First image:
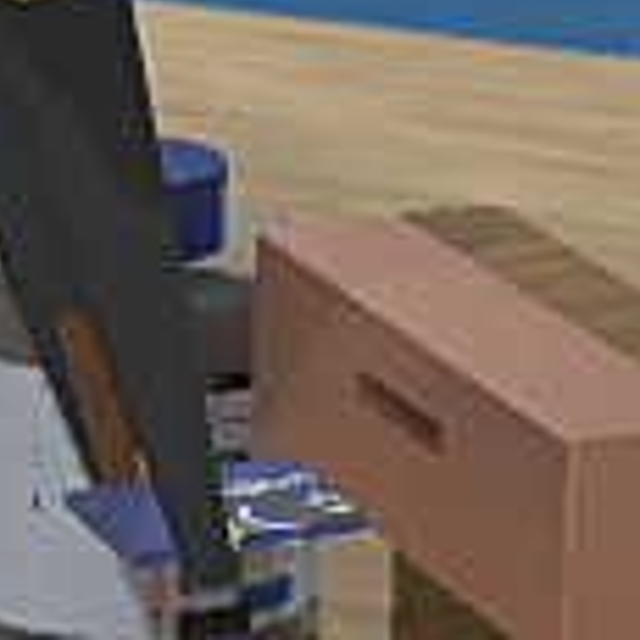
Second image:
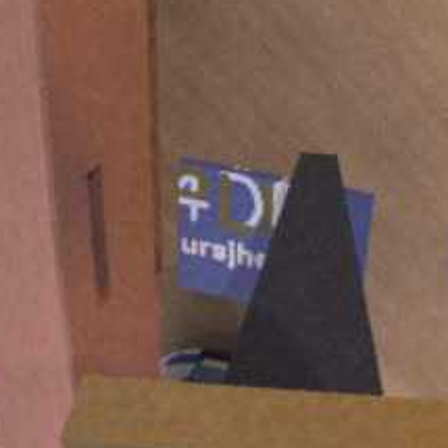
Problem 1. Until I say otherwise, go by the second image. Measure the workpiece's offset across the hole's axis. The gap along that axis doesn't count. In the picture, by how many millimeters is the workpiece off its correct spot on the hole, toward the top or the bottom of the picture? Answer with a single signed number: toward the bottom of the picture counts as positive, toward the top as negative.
-5.7 mm
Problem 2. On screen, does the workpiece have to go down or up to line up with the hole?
Down
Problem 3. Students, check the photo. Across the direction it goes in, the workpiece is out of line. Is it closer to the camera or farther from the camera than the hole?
Farther
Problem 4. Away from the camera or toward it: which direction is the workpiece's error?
Away from the camera.
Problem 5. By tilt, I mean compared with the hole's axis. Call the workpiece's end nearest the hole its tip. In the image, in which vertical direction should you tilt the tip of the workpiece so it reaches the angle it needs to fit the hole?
Up
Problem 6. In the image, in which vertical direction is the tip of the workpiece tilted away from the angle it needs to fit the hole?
Down
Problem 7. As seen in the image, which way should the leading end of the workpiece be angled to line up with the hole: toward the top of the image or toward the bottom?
top
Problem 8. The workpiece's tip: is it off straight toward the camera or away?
Toward, by 4°.
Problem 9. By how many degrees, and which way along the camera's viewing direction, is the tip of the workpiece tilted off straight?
4° toward the camera
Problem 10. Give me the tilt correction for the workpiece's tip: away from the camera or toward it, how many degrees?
Away from the camera, 4°
